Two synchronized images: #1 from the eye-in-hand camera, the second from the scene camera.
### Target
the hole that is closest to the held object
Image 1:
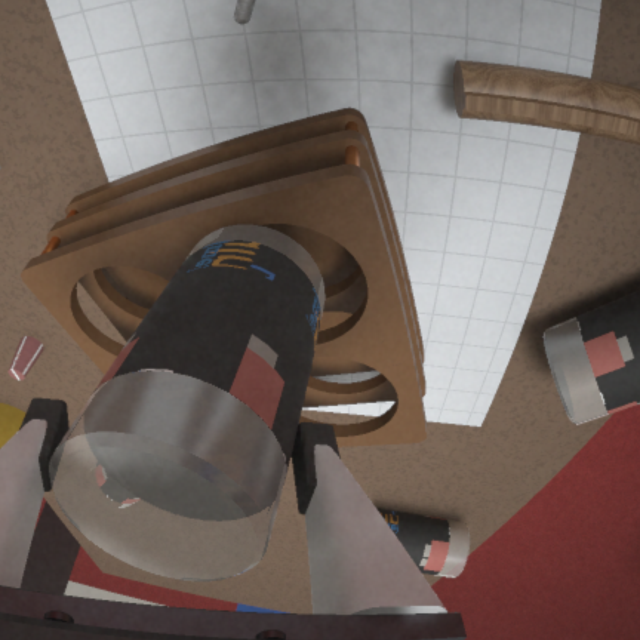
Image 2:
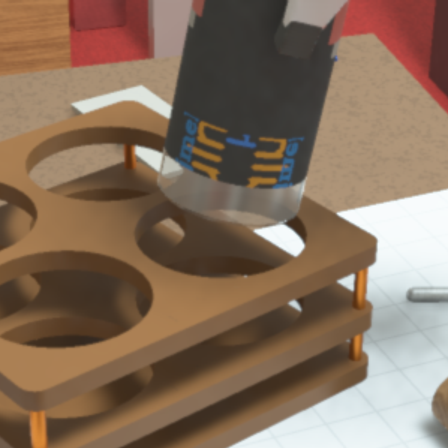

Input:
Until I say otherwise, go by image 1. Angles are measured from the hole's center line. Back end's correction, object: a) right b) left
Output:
a

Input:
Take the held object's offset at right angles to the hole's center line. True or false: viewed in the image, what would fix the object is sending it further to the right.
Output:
True

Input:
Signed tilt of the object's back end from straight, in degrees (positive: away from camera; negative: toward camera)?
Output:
-11.9°

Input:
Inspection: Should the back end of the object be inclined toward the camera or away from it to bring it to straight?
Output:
The back end should be inclined 11.9° away from the camera.

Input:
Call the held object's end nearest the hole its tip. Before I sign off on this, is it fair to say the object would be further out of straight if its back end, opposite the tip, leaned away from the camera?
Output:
No

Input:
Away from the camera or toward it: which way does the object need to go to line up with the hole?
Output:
away
